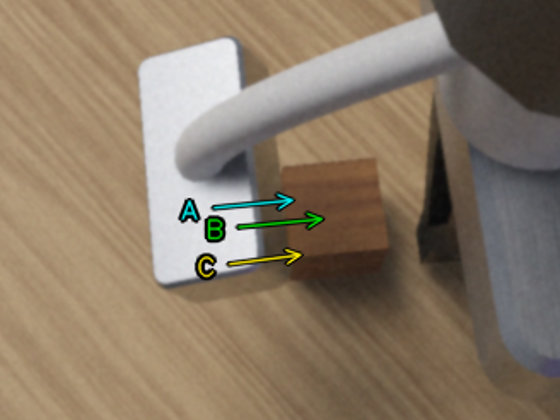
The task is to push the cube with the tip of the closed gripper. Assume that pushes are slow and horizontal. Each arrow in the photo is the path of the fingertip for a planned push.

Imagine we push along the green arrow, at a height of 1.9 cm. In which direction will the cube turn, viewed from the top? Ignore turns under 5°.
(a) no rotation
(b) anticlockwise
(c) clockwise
a
